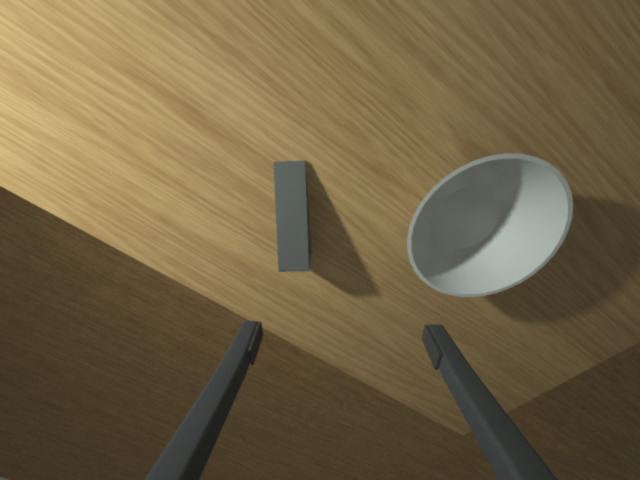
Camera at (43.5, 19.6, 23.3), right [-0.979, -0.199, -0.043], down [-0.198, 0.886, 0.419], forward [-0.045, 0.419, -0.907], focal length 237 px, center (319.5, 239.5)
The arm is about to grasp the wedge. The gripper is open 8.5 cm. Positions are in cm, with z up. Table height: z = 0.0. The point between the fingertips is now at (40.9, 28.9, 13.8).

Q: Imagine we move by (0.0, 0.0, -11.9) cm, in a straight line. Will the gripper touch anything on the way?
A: Yes.
